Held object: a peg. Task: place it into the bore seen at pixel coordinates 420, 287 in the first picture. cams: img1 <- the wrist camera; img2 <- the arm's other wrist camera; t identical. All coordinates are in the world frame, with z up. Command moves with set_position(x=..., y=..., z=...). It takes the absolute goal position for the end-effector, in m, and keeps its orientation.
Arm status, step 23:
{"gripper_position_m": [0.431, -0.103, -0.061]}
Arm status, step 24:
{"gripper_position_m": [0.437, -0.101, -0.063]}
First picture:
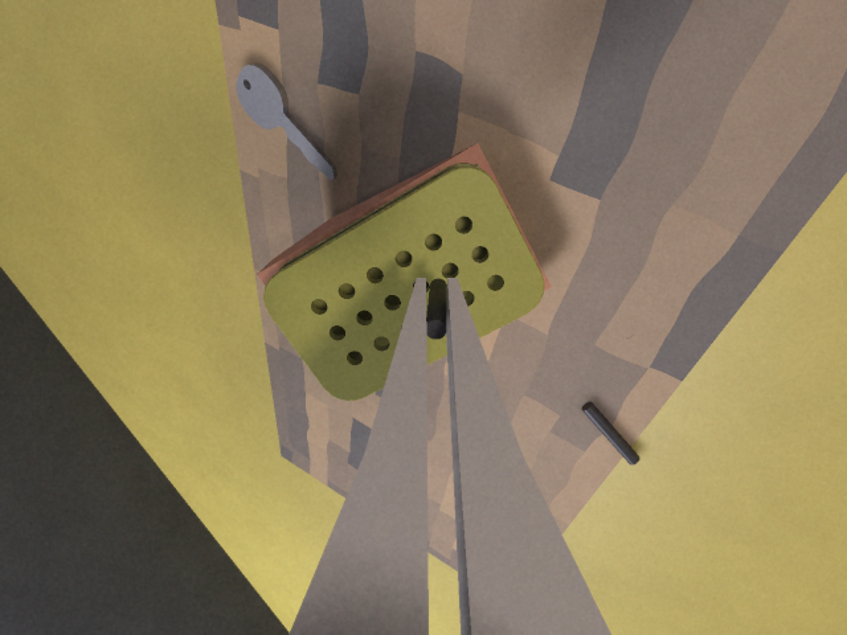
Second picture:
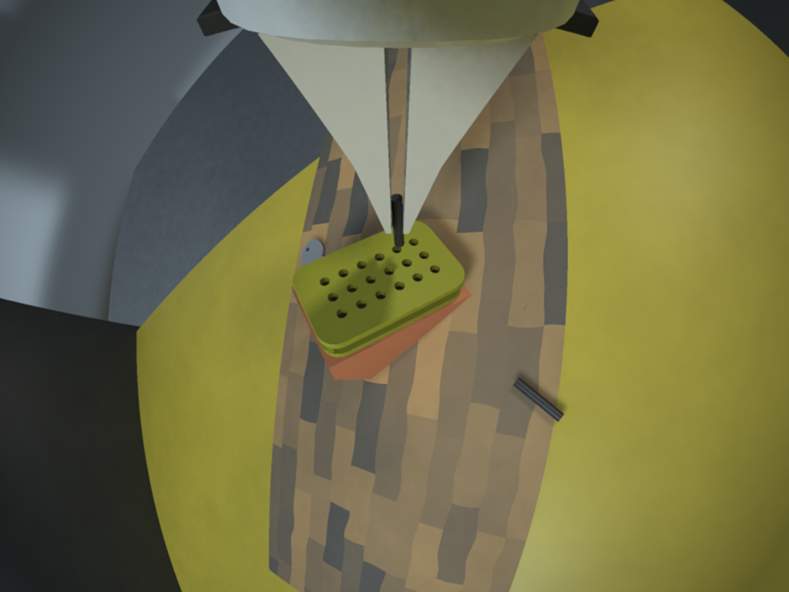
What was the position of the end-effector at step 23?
[0.431, -0.103, -0.061]
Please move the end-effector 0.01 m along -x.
set_position(x=0.427, y=-0.101, z=-0.063)
